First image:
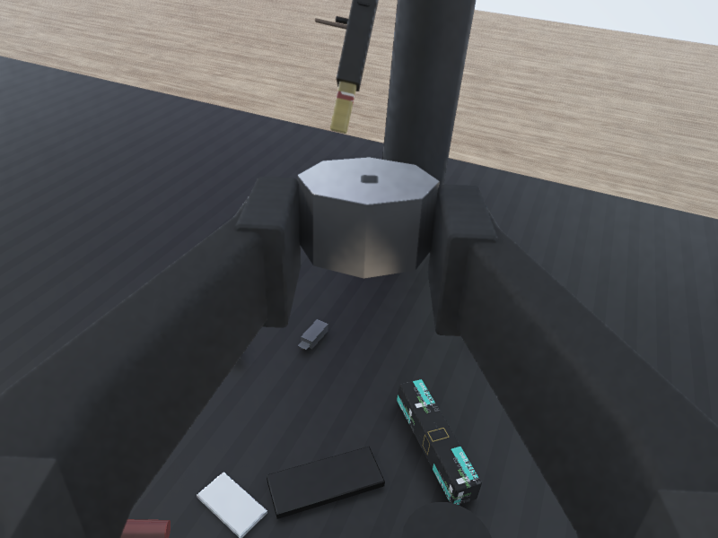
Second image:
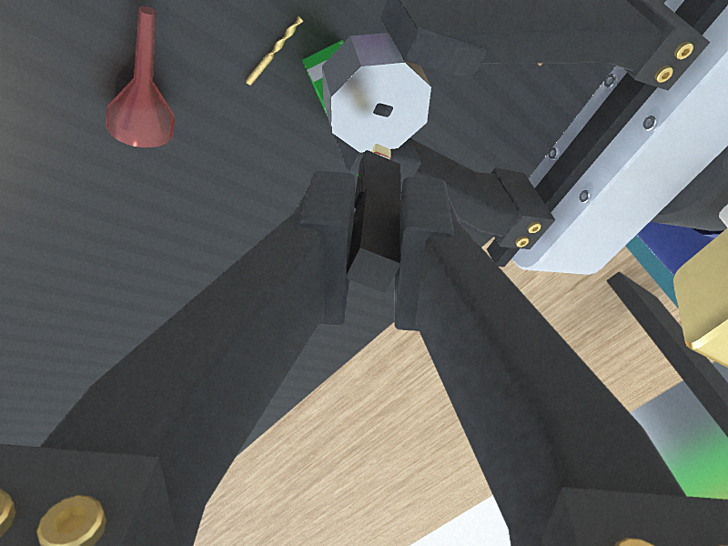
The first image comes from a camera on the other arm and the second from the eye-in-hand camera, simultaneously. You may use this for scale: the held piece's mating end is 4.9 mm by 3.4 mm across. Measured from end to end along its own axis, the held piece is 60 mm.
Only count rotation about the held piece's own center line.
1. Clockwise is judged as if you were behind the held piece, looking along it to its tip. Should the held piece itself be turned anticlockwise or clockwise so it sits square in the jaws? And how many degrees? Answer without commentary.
20.3° anticlockwise
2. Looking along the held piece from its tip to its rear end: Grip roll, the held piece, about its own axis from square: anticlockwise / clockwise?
anticlockwise
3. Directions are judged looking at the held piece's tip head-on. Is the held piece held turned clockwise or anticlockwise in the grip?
anticlockwise
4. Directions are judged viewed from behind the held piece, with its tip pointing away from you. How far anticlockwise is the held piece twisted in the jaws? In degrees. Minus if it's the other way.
-20.3
